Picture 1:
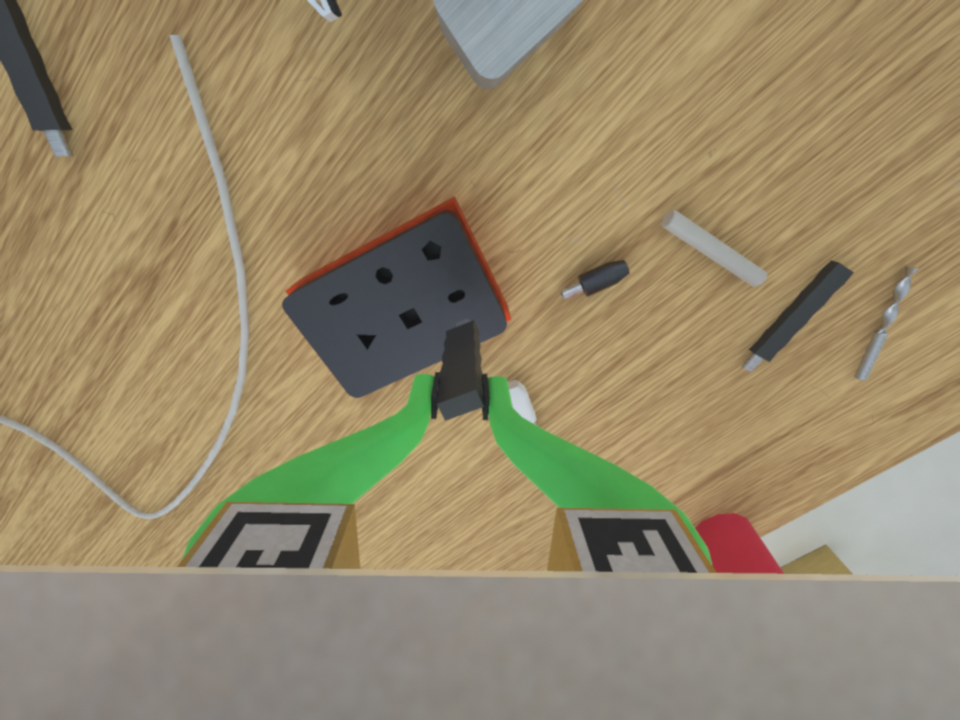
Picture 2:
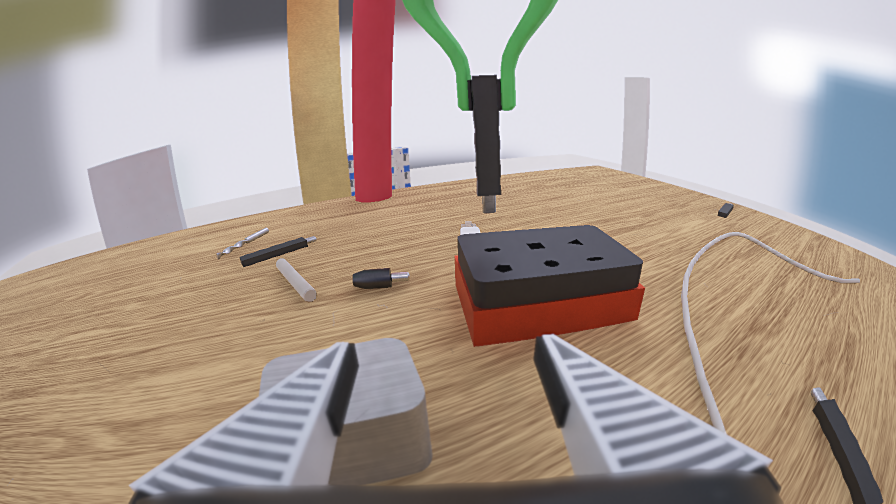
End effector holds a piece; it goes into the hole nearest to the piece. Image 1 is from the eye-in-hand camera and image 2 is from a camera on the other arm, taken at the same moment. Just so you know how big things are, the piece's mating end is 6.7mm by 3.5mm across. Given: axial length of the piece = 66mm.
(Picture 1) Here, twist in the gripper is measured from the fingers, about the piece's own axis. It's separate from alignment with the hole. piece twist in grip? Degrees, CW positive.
-25°
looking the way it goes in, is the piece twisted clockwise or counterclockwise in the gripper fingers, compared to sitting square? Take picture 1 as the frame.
counterclockwise
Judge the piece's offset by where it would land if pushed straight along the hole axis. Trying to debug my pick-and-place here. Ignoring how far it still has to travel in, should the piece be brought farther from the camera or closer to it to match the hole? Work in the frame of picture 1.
Closer
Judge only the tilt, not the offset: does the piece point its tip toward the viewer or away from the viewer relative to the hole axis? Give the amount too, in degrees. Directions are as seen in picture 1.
Away, 5 degrees
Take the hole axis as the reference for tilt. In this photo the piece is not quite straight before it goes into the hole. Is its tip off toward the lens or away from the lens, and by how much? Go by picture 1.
Away from the lens, 5°
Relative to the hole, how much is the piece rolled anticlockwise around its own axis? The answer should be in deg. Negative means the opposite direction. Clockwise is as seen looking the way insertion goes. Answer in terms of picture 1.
-4
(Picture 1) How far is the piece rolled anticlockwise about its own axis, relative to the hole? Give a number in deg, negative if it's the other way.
-4
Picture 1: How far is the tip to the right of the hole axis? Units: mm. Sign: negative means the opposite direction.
3.3
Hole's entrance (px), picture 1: (456,296)
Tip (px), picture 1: (463,324)
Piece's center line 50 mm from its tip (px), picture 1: (461,378)
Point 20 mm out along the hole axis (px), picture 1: (455,313)
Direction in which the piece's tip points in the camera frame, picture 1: [-0.03, -0.39, 0.92]
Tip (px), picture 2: (489,212)
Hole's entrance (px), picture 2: (492,249)
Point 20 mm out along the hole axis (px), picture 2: (492,210)
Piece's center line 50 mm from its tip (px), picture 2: (485,109)
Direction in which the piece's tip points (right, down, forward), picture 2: [0.07, 0.89, 0.45]
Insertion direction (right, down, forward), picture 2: [0.04, 0.93, 0.38]
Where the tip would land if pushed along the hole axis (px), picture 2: (489,244)
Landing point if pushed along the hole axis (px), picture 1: (463,308)
